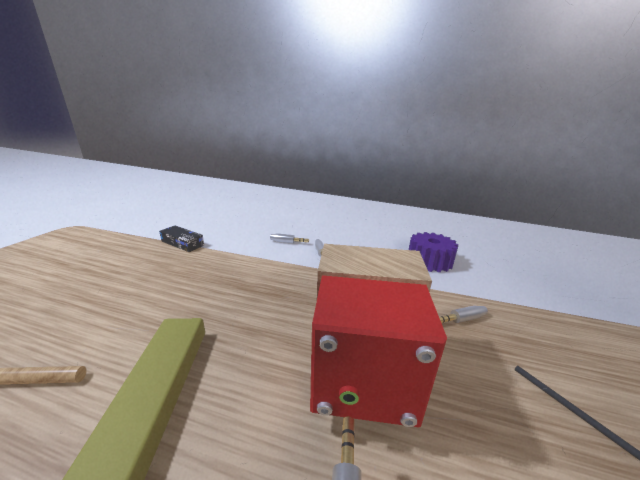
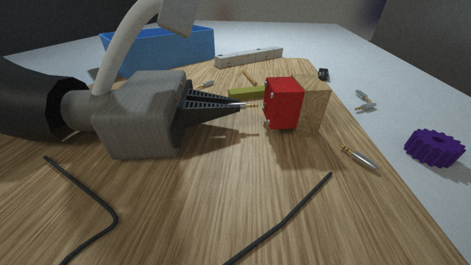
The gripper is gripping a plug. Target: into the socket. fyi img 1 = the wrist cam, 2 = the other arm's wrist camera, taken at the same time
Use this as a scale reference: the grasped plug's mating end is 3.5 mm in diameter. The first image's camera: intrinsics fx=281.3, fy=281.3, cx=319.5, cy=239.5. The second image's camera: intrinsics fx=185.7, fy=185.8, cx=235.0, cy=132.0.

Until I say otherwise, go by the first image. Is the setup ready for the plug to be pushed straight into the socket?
Yes. It's lined up and straight, so push it straight in.
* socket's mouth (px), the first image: [349, 398]
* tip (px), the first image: [348, 418]
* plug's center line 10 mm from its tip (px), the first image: [347, 454]
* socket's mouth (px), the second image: [264, 105]
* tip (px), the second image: [258, 105]
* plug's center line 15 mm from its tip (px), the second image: [244, 105]
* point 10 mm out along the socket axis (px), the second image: [255, 105]
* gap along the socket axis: 6.9 mm
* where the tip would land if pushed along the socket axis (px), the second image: [264, 105]
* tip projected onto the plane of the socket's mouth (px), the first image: [349, 398]
